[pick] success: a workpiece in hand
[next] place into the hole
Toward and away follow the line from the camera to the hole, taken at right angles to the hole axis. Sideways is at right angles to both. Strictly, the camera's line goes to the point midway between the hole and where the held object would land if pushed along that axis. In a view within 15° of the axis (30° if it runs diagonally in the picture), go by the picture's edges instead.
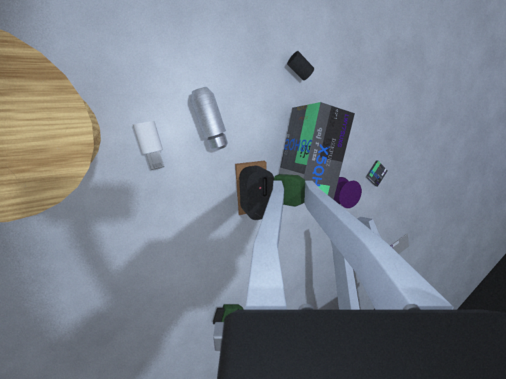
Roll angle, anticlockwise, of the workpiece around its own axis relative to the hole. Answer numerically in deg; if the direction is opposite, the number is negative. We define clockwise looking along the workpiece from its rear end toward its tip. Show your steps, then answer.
Across its tip, its midline runs from (269, 177) to (271, 198)
Matched to the hole, that would run from (269, 177) to (271, 198)
So it's rolled about 0°
Answer: 0
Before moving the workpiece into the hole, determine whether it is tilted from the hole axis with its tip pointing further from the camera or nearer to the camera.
nearer
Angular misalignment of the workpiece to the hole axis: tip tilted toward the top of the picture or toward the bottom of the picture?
down
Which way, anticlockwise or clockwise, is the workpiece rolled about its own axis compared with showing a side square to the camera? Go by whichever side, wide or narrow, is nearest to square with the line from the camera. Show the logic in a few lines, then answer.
Across its tip, its midline runs from (269, 177) to (271, 198)
Square to the camera, that would run from (271, 177) to (269, 198)
So it's rolled about 18° anticlockwise
Answer: anticlockwise
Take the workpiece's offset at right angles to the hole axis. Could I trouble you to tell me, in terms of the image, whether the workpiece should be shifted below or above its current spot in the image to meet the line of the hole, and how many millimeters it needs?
Below, 2.3 mm
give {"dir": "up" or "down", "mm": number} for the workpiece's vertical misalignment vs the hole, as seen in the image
{"dir": "up", "mm": 2.3}
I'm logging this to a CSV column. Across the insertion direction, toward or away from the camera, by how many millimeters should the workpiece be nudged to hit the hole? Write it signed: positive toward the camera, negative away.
-5.5
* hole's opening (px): (264, 187)
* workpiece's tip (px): (270, 188)
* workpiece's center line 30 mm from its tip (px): (299, 191)
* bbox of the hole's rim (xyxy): [262, 176, 267, 196]
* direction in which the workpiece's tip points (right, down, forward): [-0.76, -0.10, 0.65]
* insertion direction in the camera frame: [-0.38, -0.30, 0.87]
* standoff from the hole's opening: 18.4 mm
